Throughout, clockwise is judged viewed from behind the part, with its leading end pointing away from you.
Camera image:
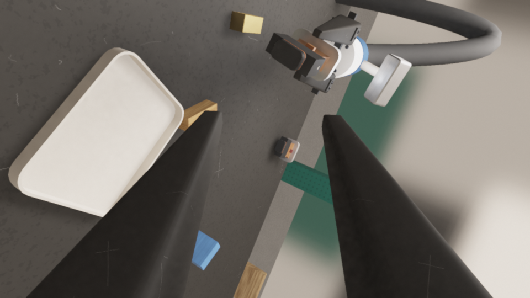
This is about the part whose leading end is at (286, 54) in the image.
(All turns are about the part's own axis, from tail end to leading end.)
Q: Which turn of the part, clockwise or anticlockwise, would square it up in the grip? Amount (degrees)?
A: 5 degrees clockwise

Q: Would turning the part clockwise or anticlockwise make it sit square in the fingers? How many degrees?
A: 5 degrees clockwise
